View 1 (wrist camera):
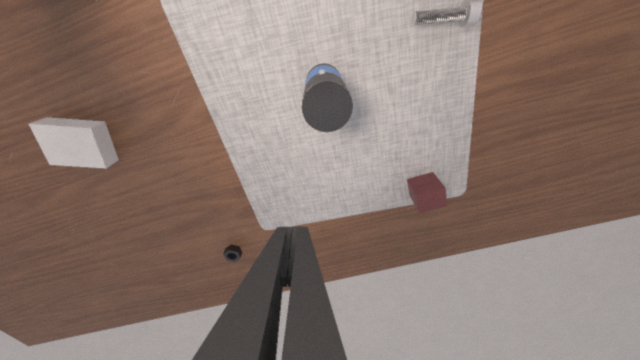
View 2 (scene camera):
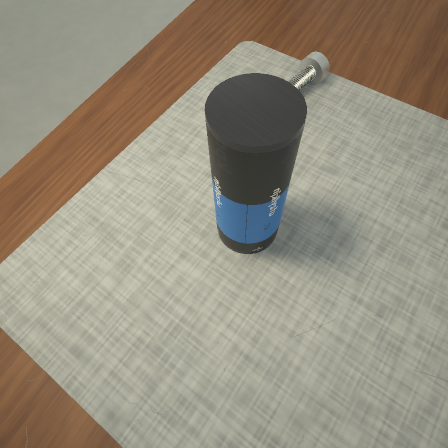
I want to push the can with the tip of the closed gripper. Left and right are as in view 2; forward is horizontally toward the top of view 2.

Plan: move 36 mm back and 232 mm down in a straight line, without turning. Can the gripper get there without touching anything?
Yes
